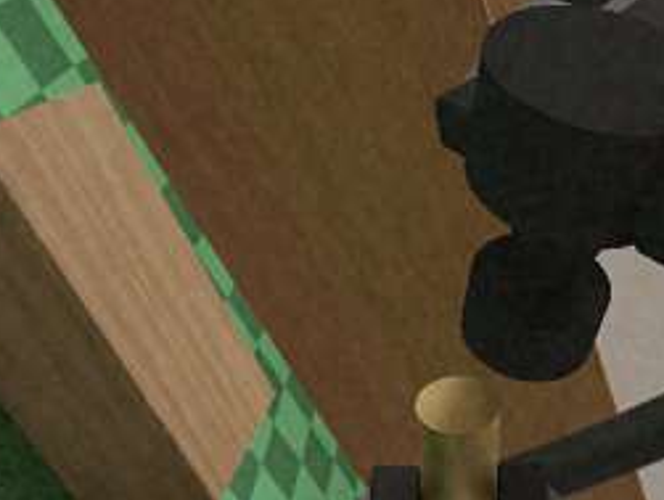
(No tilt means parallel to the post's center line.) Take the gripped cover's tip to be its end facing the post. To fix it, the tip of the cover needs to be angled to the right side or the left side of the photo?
It needs to be angled to the right side.
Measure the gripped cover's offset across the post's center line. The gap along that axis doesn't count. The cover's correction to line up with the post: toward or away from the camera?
Toward
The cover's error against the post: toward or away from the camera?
Away
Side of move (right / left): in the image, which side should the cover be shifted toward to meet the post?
Left
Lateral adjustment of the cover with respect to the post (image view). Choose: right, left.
Left
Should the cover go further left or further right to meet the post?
left
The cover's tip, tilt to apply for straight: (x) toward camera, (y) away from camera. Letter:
x
